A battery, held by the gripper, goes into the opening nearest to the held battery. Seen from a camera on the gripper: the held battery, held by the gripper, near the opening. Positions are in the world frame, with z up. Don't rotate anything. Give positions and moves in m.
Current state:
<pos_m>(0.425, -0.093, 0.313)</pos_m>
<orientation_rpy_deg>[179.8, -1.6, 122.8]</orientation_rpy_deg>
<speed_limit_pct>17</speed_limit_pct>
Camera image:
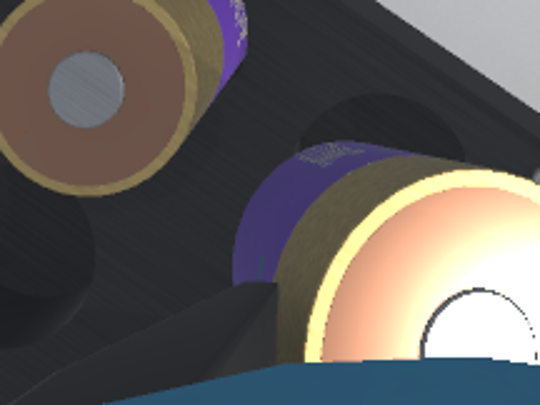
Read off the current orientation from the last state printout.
[179.8, -1.6, 122.8]
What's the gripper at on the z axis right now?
0.313 m
